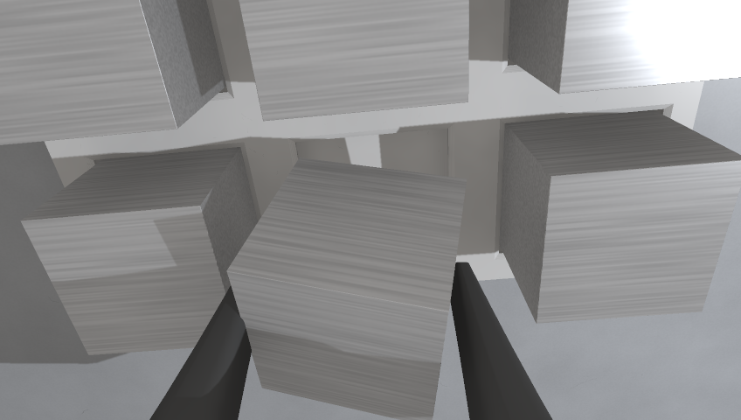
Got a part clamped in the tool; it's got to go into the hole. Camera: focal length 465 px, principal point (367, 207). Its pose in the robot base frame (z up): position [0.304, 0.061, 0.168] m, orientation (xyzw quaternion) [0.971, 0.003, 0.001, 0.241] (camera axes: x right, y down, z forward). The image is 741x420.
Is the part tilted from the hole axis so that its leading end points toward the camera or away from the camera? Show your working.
Leading end at (380, 231)
30 mm back along its center line: (356, 301)
If it were straight, that would be at (382, 287)
The difference has a component of 16.2 px away from the camera
At about 2.9 px/mm, that's 16.2 / 2.9 = 5.6 mm
Its rear end leans asin(5.6 / 30) = 11° that way, so its leading end points toward the camera
Final answer: Toward
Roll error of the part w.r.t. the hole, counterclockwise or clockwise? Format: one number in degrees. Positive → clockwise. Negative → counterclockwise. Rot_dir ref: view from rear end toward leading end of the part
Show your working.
Across its leading end, its midline runs from (307, 219) to (457, 242)
Matched to the hole, that would run from (308, 225) to (457, 236)
So it's rolled about 6° clockwise
Final answer: 6
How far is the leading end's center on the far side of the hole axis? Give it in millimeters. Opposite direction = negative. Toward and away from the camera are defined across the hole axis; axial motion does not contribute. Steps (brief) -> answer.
Leading end at (380, 231), hole at (377, 204)
Gap along the axis ≈ 19.9 mm
Pushed straight in, it lands at (378, 203)
Its miss has a component of 1.8 px toward the camera
Scale that way ≈ 2.42 px/mm
Offset = 1.8 / 2.42 = 0.7 mm
Final answer: -0.7
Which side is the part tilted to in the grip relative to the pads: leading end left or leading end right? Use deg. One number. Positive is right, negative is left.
14
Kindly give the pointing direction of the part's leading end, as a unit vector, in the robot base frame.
[0.24, 0.20, -0.95]
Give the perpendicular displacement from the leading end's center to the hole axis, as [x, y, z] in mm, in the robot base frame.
[-0.5, -0.8, 0.0]
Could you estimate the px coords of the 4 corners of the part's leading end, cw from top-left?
(299, 157), (466, 178), (449, 294), (314, 270)
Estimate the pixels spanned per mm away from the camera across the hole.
2.4
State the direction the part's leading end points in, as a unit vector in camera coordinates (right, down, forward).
[0.24, -0.62, 0.75]
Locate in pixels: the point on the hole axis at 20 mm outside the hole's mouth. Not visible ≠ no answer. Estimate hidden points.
(378, 233)
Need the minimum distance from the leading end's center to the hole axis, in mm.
0.9
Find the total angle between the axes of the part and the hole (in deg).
18
